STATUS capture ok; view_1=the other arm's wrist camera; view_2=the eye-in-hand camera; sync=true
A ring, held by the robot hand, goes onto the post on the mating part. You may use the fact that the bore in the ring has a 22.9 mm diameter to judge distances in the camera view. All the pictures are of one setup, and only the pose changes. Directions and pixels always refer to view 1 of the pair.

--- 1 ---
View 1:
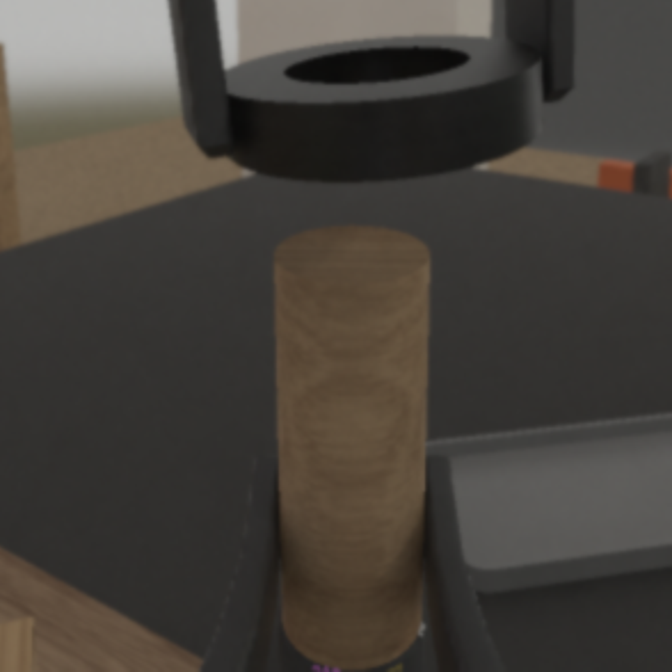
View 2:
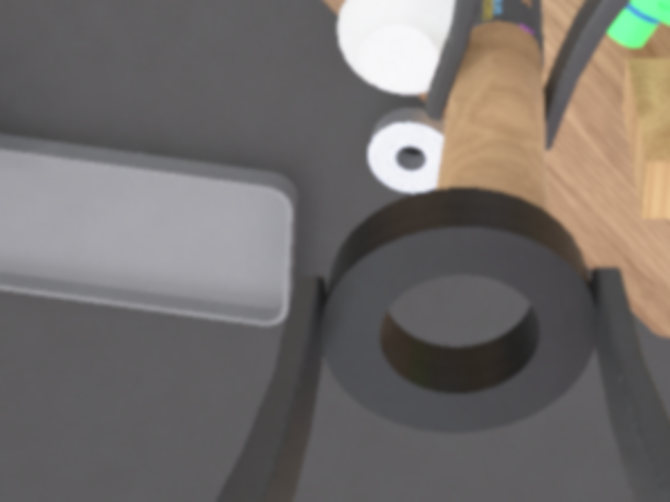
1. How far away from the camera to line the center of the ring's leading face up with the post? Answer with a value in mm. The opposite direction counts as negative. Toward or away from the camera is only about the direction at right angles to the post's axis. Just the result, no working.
-1.7
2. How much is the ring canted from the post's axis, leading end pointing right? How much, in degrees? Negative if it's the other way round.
5
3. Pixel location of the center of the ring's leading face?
(382, 131)
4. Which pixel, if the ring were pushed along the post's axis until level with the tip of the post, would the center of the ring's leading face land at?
(381, 247)
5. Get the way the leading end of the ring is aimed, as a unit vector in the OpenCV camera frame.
[0.09, 0.96, 0.25]

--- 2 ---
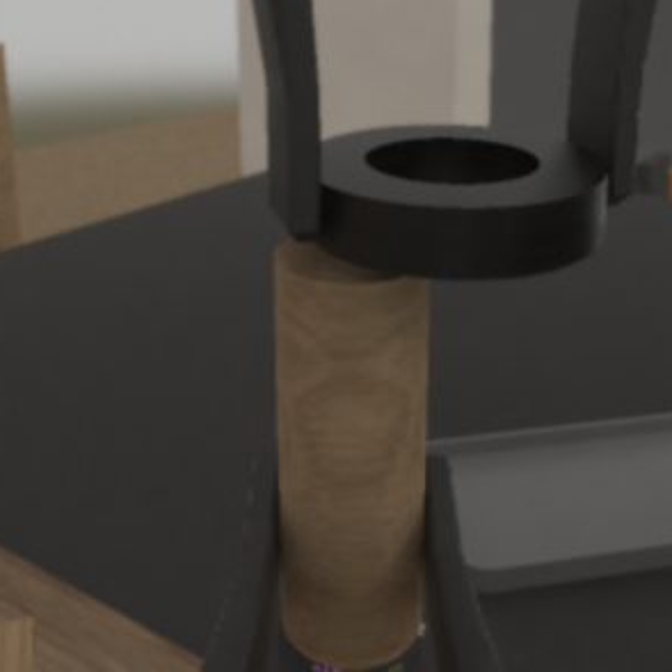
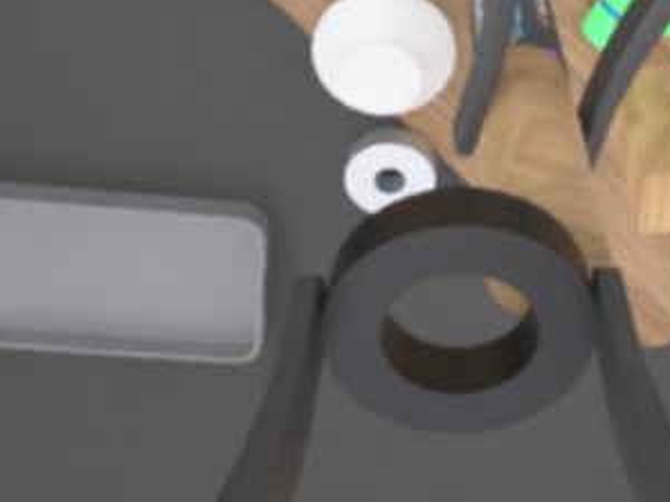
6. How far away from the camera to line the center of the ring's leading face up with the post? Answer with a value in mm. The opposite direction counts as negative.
-6.4
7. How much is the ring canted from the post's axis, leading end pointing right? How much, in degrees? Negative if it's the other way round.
0
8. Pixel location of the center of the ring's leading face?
(449, 221)
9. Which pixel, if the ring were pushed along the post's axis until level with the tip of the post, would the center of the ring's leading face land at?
(449, 236)
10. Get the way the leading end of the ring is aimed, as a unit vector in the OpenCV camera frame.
[0.00, 0.97, 0.23]

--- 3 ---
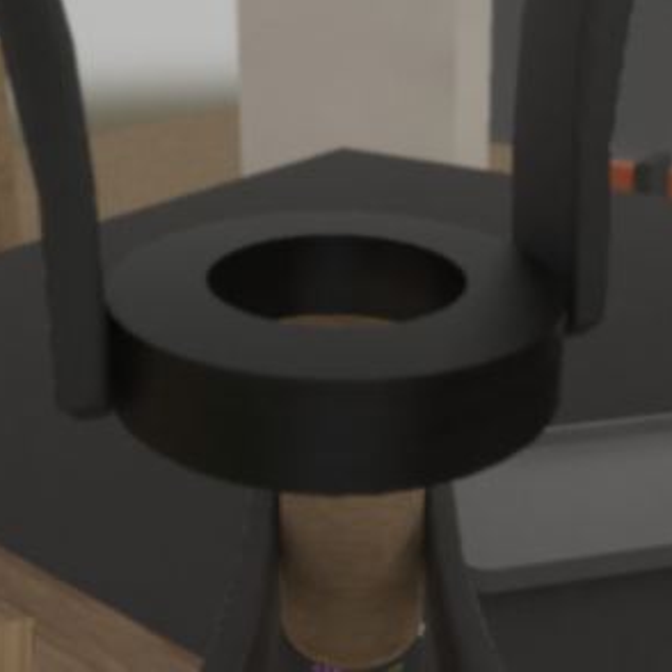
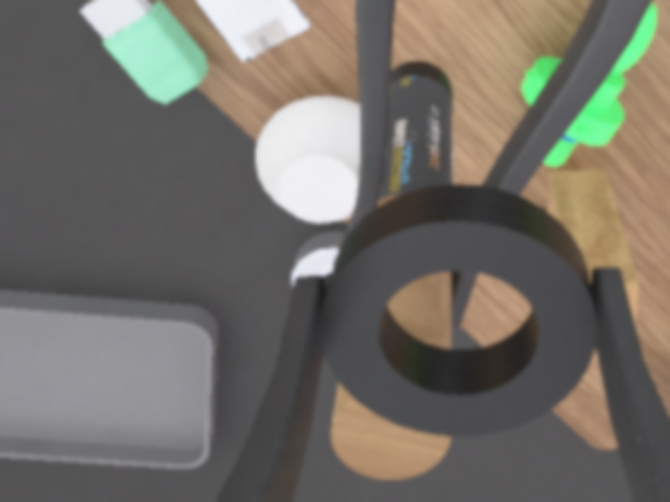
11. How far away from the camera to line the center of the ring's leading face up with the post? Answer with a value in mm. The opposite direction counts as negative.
32.4
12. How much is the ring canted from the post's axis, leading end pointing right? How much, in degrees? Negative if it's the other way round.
-1
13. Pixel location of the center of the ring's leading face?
(335, 365)
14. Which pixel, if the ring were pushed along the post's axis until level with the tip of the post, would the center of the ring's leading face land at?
(335, 386)
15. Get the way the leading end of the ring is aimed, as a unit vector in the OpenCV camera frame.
[-0.02, 0.98, 0.18]

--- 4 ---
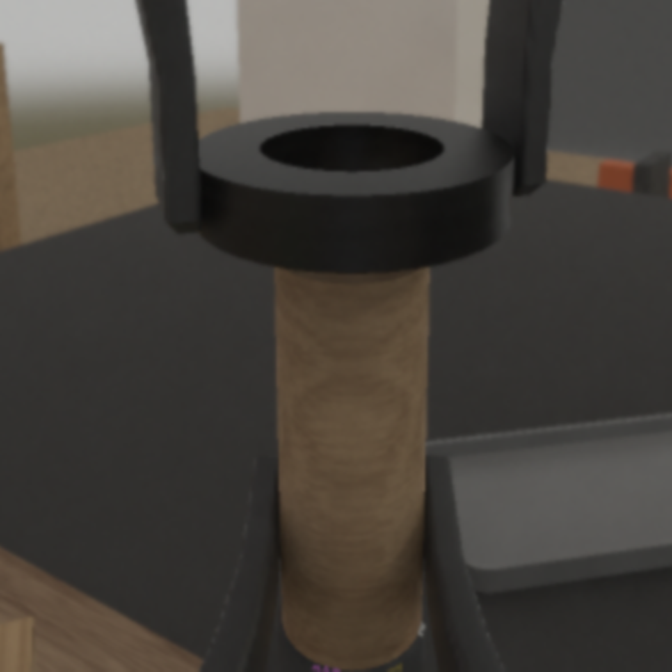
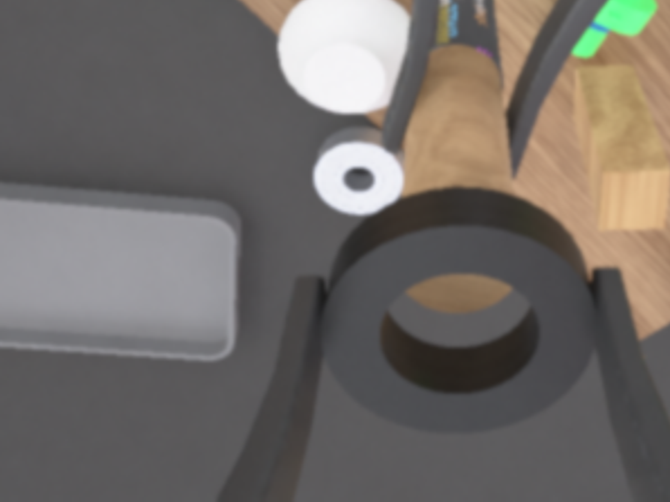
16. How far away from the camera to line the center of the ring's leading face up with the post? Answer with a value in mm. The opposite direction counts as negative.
0.0
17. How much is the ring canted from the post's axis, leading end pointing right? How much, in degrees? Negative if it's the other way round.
0
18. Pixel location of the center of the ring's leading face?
(352, 212)
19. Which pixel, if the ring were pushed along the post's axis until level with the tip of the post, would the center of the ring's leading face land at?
(352, 252)
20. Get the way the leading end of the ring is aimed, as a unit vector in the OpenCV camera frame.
[0.00, 0.97, 0.23]
